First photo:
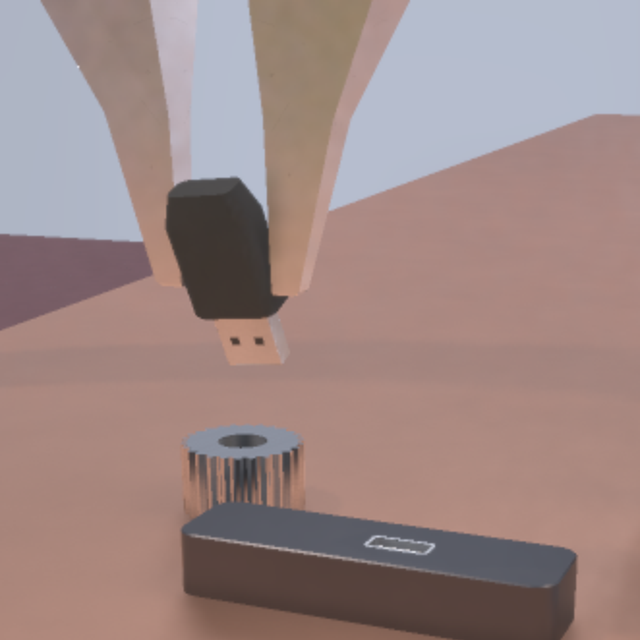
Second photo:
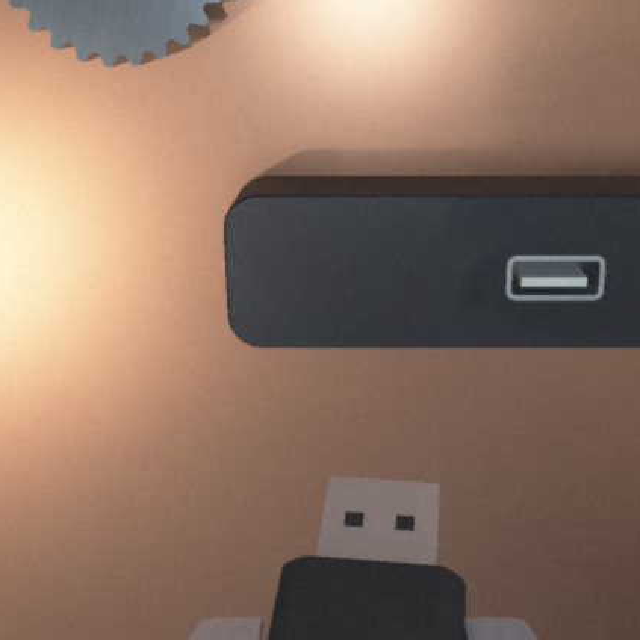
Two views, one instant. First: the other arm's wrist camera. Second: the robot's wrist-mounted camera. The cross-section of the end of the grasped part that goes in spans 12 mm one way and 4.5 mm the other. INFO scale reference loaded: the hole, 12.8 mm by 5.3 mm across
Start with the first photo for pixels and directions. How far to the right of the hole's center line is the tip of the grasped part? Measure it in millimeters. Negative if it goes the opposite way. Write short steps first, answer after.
Tip at (259, 359), hole at (399, 545)
Gap along the axis ≈ 40.0 mm
Pushed straight in, it lands at (264, 547)
Its miss has a component of 135.0 px to the left
Scale that way ≈ 4.78 px/mm
Offset = 135.0 / 4.78 = 28.2 mm
Answer: -28.2
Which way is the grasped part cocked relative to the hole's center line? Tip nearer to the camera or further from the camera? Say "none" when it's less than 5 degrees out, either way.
further
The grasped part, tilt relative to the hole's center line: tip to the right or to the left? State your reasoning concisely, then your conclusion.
Tip at (259, 359)
30 mm back along its center line: (215, 223)
If it were straight, that would be at (255, 206)
The difference has a component of 37.9 px to the left
At about 5.32 px/mm, that's 37.9 / 5.32 = 7.1 mm
Its back end leans asin(7.1 / 30) = 14° that way, so its tip points to the right
Answer: right
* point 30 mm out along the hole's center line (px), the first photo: (401, 407)
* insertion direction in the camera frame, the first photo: [-0.01, 0.94, 0.34]
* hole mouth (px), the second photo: (555, 278)
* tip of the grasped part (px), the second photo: (384, 491)
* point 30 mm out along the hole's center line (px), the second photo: (604, 355)
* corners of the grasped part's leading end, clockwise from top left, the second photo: (329, 474), (440, 481), (438, 508), (331, 500)
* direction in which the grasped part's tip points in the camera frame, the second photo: [0.10, -0.61, 0.78]
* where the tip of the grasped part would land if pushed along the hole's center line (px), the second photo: (380, 353)
